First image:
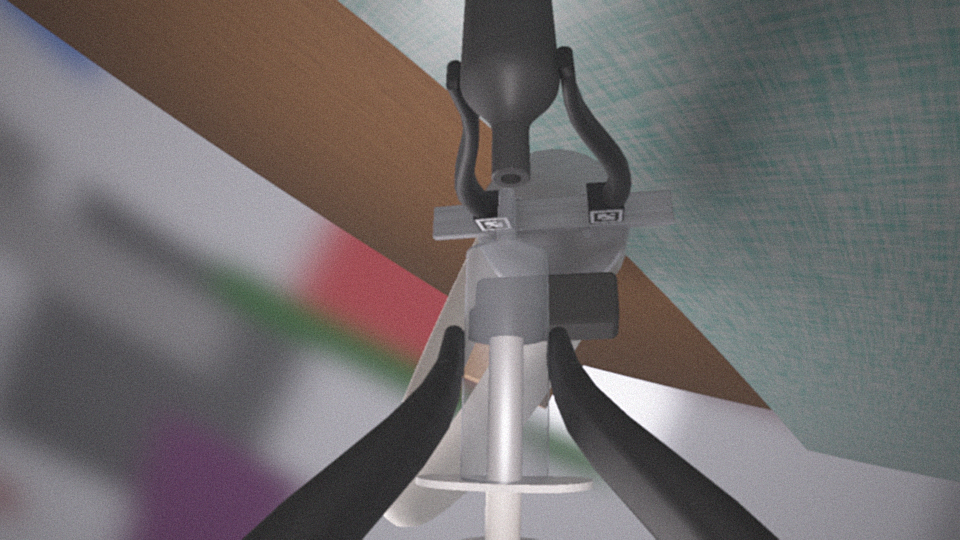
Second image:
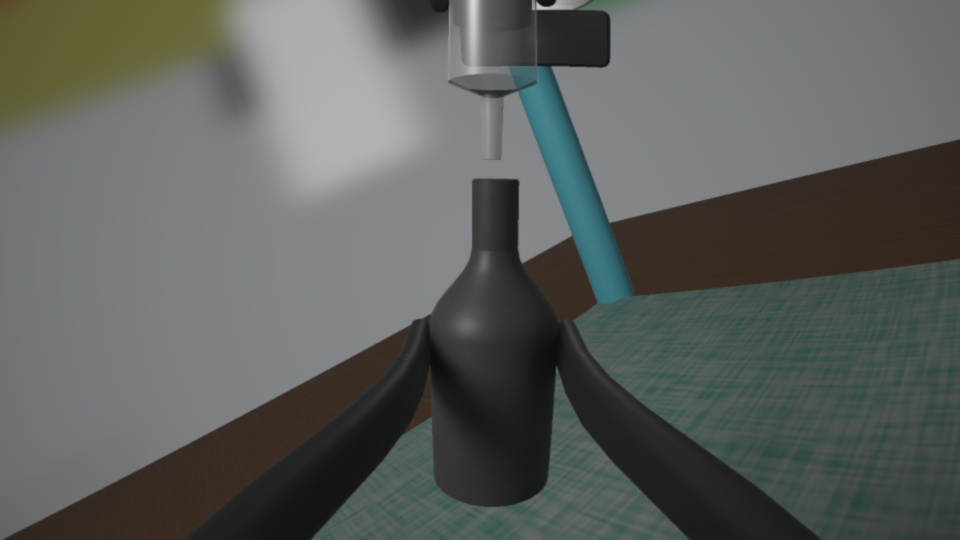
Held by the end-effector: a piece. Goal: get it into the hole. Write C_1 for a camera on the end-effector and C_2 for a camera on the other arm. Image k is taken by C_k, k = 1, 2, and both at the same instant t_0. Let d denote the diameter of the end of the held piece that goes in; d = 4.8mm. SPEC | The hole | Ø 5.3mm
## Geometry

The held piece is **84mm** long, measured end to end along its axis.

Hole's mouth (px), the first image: (510, 179)
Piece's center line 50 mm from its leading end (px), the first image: (505, 399)
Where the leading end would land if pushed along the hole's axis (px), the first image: (507, 177)
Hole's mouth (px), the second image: (495, 178)
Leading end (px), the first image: (507, 191)
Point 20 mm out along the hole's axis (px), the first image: (511, 253)
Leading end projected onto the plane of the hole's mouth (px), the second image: (491, 178)
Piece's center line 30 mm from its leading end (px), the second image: (492, 23)
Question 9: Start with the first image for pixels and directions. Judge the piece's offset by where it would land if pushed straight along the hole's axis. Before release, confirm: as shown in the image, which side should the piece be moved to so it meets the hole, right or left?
Right
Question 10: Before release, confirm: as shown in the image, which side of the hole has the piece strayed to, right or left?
Left
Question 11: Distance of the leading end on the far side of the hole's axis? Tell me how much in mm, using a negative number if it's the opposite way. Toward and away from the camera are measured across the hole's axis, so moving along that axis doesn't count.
-1
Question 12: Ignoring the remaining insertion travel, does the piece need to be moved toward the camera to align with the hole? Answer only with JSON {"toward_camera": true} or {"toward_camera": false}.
{"toward_camera": false}
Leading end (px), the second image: (492, 159)
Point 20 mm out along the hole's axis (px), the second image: (496, 84)
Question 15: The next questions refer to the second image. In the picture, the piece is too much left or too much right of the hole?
Too much left
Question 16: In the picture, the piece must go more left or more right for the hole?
More right
